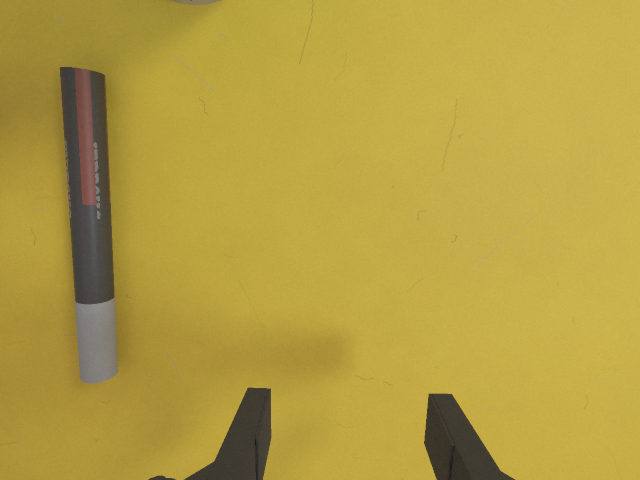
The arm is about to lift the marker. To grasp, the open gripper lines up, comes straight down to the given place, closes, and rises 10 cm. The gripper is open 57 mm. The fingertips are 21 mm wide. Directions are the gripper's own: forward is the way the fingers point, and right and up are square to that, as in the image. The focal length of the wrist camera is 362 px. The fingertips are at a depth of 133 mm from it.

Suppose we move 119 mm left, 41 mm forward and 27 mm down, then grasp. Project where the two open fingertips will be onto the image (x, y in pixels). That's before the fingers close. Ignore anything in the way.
(47, 397) and (160, 401)

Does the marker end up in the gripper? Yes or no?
No

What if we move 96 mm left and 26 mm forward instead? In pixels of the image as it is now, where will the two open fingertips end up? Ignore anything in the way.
(65, 367) and (192, 370)

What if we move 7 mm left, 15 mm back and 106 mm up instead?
(234, 103) and (447, 107)

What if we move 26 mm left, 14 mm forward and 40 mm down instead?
(215, 471) and (348, 476)

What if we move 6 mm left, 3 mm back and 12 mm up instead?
(253, 388) and (413, 393)
